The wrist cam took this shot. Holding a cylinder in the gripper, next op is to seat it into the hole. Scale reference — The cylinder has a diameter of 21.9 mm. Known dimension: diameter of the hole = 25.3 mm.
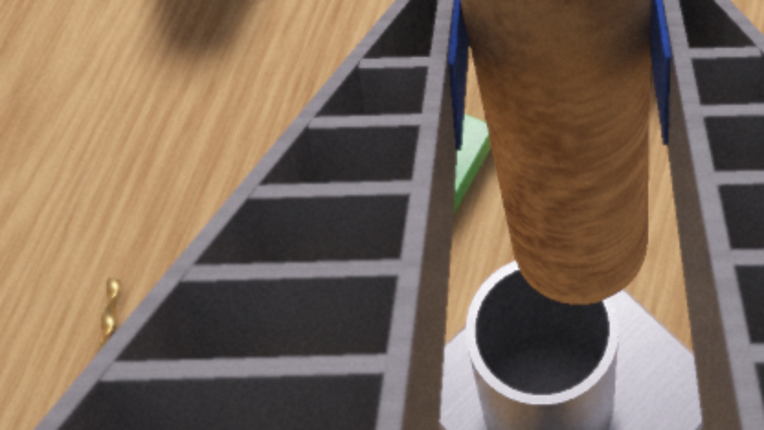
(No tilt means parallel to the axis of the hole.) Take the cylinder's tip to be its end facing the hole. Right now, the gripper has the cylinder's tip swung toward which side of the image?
Right
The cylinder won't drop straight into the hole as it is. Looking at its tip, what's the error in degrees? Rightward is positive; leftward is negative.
+2°
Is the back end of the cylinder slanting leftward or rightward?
It slants leftward.
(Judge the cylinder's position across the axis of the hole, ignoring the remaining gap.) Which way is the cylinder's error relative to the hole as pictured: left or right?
Right
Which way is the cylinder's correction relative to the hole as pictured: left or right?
Left
